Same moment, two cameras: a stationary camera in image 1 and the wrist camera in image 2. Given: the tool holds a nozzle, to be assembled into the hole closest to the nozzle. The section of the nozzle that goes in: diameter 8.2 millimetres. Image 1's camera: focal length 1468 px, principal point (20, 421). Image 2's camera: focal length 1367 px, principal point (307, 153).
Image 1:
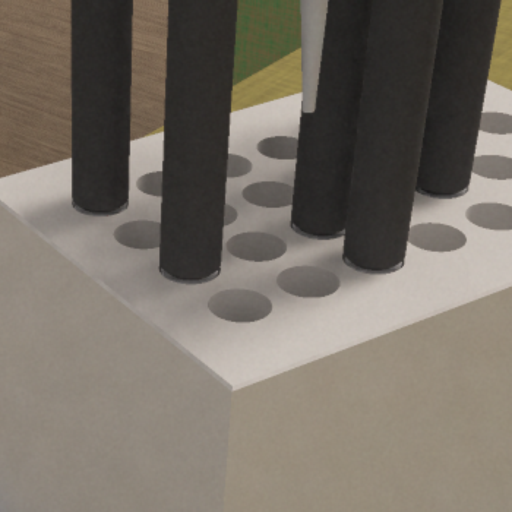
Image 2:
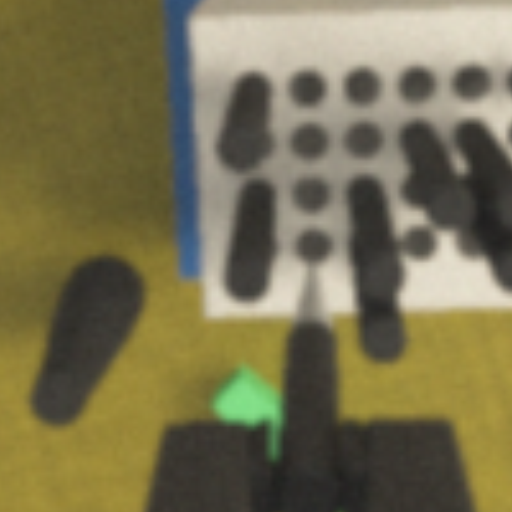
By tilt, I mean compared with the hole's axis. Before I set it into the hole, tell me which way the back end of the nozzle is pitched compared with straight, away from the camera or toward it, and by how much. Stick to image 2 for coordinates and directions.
Toward the camera by 3°
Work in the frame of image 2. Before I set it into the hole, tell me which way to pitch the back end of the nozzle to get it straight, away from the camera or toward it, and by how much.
Away from the camera by 3°
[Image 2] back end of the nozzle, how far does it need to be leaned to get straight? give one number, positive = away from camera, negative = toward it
+3°
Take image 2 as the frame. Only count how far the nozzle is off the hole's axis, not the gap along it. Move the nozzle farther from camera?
Yes
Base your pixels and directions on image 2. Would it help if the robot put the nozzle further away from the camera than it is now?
Yes
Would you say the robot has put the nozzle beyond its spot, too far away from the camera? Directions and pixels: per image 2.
No
